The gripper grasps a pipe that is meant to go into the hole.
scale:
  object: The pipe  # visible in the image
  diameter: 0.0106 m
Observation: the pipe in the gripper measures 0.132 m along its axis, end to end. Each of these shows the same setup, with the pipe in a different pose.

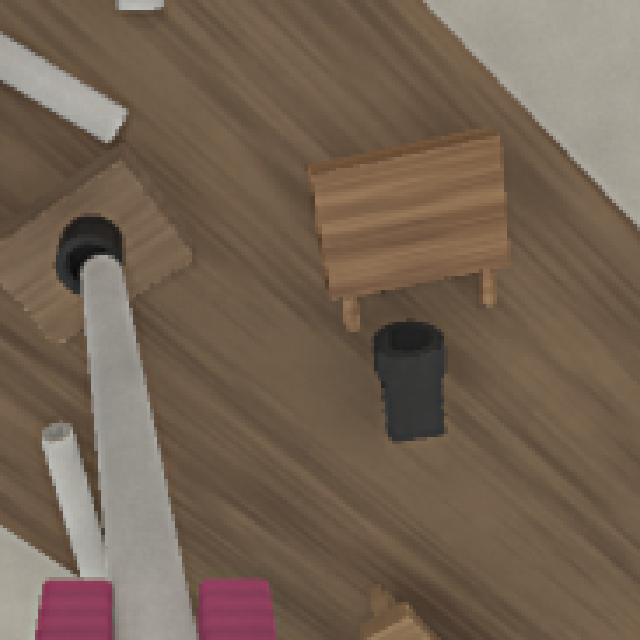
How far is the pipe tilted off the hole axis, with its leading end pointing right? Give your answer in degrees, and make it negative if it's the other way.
-6
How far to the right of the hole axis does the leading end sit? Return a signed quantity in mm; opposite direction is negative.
+4
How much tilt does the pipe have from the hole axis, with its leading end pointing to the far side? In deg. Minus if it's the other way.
+5

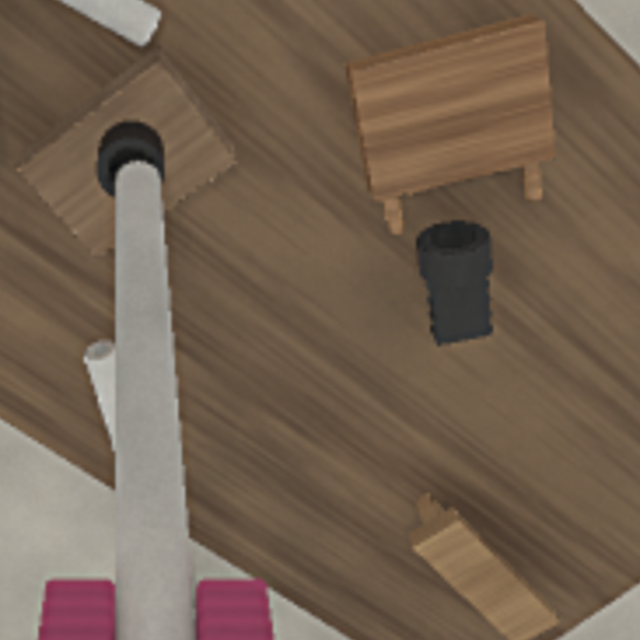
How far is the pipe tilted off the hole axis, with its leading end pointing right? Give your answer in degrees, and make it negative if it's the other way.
-2
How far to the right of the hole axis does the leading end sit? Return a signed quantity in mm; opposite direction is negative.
+2
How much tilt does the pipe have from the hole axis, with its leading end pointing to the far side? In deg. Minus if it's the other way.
-6

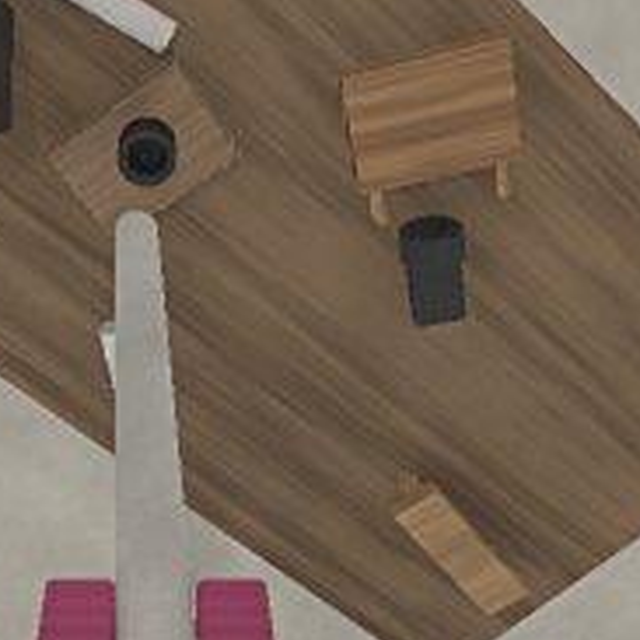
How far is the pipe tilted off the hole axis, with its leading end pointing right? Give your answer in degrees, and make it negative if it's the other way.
-2
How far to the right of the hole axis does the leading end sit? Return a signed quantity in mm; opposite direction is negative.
-2
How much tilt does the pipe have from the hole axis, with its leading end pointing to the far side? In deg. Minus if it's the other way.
-1

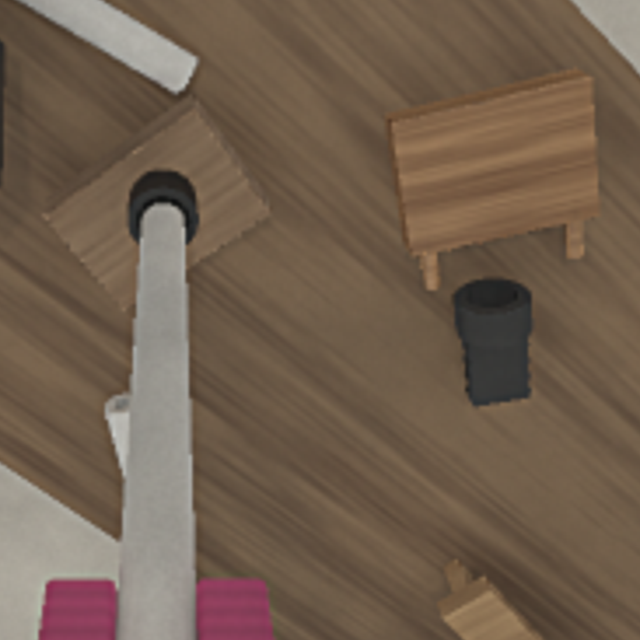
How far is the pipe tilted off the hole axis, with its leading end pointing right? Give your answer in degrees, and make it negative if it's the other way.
+1
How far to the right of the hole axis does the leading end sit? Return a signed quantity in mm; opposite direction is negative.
0
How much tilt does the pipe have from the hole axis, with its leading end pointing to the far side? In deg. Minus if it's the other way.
-3

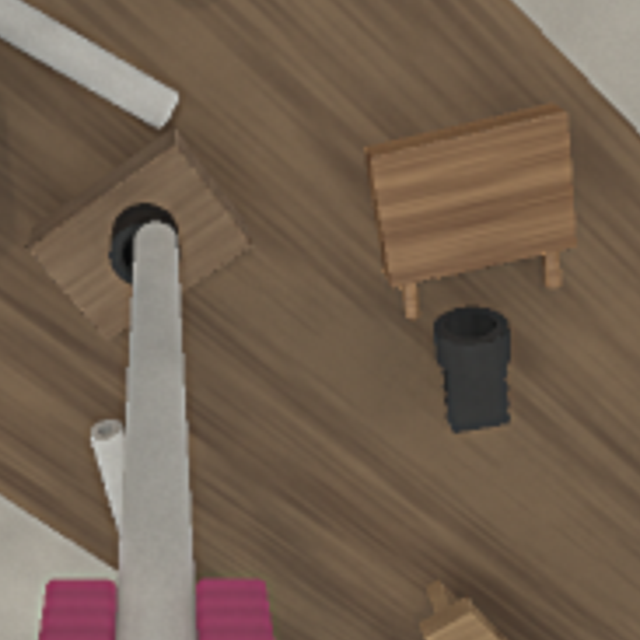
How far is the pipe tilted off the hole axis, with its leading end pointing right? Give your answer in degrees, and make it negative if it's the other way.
0
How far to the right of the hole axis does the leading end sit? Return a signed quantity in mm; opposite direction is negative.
+3
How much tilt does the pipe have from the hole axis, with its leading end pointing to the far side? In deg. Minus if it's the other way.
0

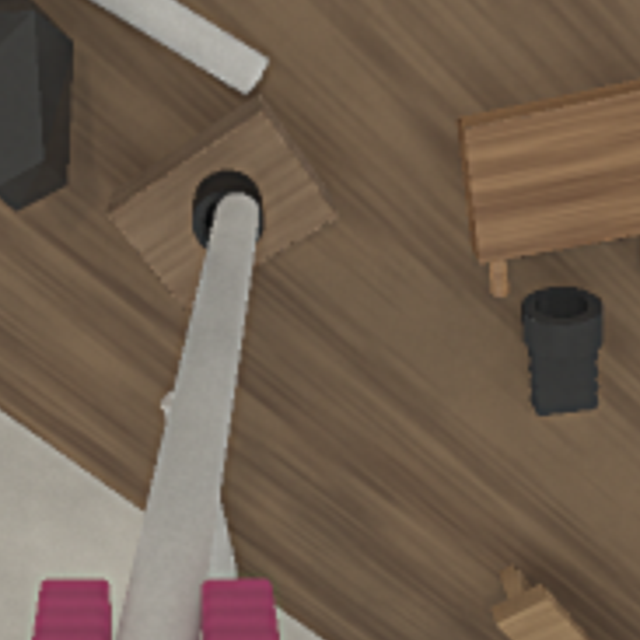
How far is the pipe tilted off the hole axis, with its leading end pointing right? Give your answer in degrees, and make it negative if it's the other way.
+6
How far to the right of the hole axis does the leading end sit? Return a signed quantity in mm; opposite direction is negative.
+3
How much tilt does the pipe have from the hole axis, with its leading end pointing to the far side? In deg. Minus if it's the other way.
-2

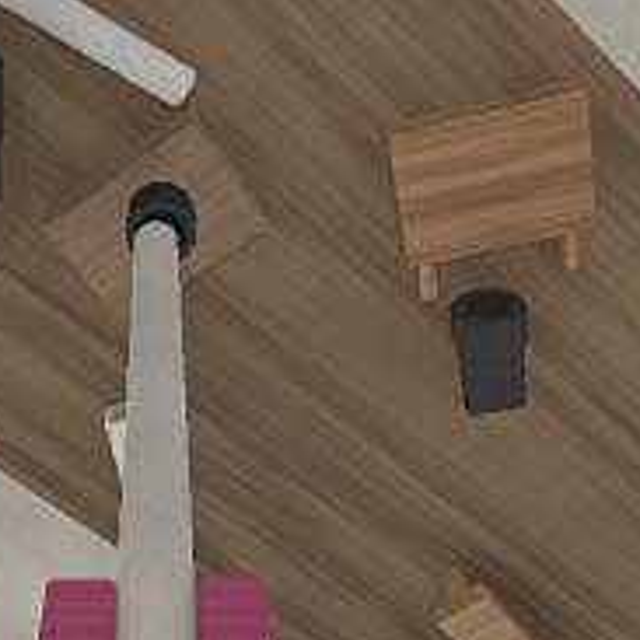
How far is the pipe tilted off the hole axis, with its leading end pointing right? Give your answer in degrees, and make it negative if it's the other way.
0
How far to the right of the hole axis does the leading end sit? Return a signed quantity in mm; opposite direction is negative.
-1
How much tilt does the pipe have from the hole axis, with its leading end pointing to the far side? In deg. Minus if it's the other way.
0
